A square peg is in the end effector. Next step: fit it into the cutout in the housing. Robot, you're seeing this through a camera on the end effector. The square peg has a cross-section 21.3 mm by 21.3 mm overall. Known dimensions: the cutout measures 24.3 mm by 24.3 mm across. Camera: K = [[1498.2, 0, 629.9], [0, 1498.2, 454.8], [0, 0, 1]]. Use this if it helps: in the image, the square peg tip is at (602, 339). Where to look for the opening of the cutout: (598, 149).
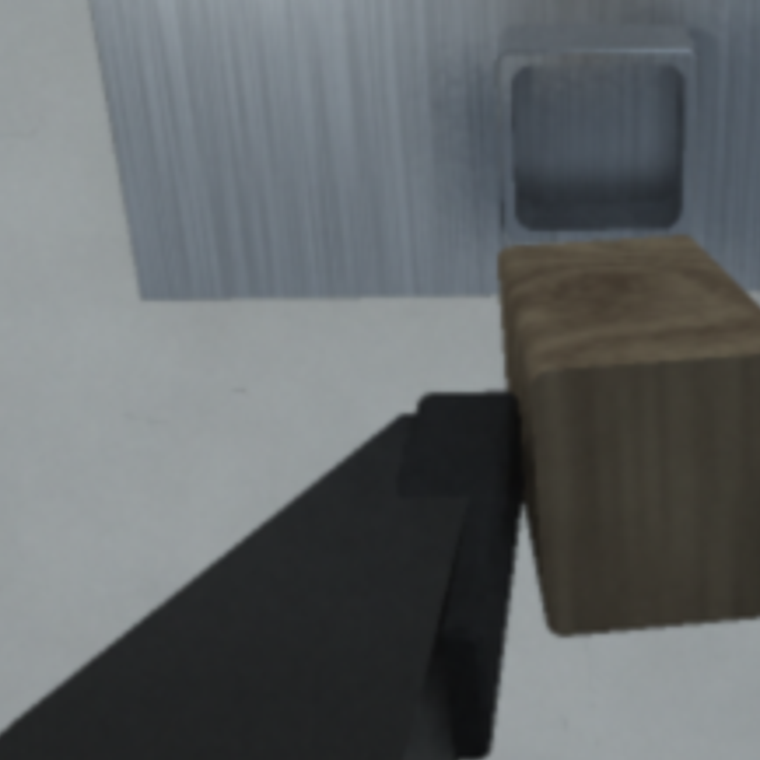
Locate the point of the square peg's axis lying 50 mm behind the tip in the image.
(677, 493)

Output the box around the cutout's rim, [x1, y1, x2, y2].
[510, 64, 686, 231]

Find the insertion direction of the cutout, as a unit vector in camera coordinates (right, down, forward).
[-0.05, -0.50, 0.86]

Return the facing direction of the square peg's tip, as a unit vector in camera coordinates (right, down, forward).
[-0.13, -0.31, 0.94]

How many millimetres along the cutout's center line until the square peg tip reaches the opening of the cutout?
60.3 mm

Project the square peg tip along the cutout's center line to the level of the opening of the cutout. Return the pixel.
(588, 154)

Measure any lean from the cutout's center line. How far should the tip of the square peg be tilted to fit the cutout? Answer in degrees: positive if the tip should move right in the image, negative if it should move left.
+5.7°

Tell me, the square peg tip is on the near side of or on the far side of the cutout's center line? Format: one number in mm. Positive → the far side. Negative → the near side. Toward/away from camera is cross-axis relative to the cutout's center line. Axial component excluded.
0.6

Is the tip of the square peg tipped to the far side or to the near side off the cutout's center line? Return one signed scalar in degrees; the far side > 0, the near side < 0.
11.6

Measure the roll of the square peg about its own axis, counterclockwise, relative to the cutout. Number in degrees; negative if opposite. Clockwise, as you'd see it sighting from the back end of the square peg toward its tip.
1.7

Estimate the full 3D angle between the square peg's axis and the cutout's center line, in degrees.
12.9°
